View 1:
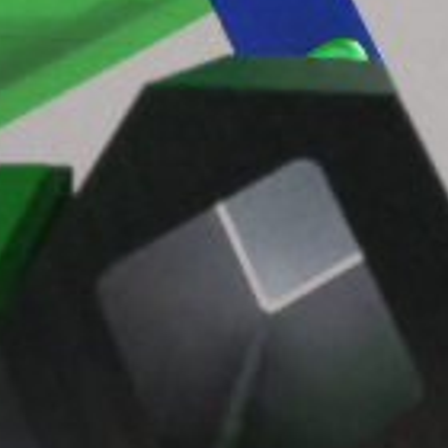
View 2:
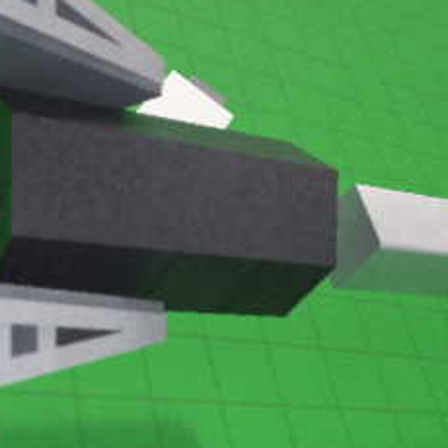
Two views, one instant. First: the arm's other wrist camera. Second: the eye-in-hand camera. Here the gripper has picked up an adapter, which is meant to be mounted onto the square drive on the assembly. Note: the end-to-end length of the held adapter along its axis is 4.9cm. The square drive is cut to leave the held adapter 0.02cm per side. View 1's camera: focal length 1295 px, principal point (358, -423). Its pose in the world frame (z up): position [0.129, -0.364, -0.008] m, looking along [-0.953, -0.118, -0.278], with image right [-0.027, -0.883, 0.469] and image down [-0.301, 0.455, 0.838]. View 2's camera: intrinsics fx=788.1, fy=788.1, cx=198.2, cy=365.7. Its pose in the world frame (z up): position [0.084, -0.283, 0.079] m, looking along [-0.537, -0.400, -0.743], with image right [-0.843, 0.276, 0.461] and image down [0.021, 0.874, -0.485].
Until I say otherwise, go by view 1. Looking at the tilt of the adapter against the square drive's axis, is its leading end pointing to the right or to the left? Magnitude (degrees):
0°
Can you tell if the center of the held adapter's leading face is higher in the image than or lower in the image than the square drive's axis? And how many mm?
1.4 mm higher
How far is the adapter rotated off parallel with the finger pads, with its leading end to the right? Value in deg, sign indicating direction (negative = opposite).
0
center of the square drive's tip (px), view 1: (298, 202)
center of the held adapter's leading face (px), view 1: (298, 202)
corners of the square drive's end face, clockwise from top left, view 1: (209, 172), (327, 105), (389, 233), (268, 304)
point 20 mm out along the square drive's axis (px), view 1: (287, 238)
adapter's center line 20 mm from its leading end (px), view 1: (286, 242)
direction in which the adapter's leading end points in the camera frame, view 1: [0.00, 0.32, 0.95]
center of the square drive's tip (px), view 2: (344, 237)
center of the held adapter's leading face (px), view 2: (287, 229)
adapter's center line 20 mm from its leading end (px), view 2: (178, 216)
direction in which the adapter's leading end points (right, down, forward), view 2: [0.85, 0.01, 0.52]
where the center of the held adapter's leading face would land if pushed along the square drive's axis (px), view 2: (338, 235)
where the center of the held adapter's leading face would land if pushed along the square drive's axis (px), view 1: (303, 186)
